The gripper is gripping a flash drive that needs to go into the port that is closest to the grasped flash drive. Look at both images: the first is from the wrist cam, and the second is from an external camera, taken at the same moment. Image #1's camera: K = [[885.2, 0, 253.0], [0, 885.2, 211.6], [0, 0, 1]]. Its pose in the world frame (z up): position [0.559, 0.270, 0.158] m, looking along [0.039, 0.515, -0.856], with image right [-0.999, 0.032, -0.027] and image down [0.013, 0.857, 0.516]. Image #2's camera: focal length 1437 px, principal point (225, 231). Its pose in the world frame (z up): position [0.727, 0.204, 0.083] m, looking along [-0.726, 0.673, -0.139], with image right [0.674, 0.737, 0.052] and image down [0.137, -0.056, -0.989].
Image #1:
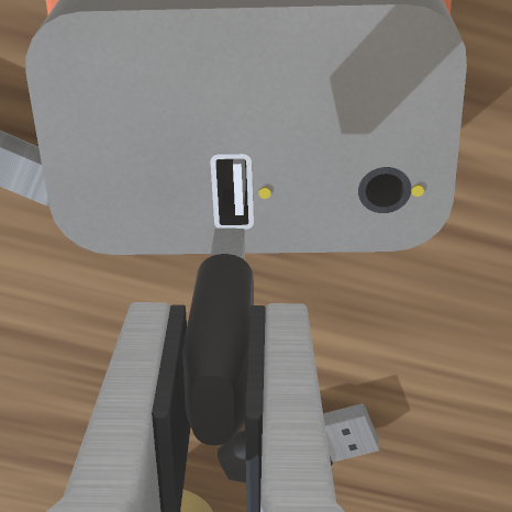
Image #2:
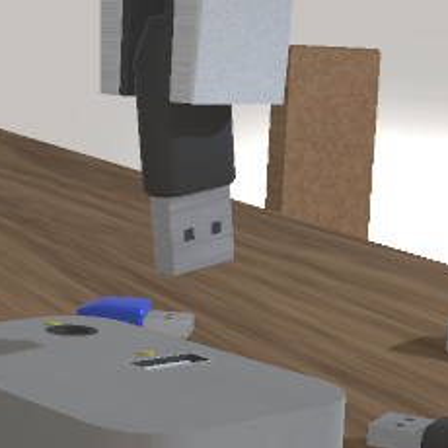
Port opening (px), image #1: (232, 192)
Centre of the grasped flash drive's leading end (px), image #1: (230, 264)
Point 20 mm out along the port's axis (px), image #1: (225, 262)
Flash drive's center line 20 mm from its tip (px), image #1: (222, 331)
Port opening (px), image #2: (169, 361)
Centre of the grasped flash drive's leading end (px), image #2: (195, 266)
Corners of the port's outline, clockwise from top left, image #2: (127, 362), (190, 353), (211, 359), (147, 369)
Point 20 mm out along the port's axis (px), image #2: (175, 228)
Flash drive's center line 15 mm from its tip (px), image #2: (188, 167)
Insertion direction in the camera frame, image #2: [-0.05, 0.99, 0.14]
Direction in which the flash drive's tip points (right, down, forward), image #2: [0.06, 0.97, 0.23]
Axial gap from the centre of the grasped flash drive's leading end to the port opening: 14.1 mm
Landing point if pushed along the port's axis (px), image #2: (190, 357)
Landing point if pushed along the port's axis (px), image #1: (234, 215)
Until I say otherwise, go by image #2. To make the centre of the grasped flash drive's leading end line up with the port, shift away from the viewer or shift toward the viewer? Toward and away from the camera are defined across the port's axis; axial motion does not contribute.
Toward
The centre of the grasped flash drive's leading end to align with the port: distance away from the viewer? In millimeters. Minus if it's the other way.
-3.0
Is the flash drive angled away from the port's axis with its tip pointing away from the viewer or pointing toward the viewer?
Away
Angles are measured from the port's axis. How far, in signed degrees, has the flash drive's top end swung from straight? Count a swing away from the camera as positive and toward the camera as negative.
-5°
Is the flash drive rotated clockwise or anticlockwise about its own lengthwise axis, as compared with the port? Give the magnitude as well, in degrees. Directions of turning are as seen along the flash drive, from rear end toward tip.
1 degree clockwise
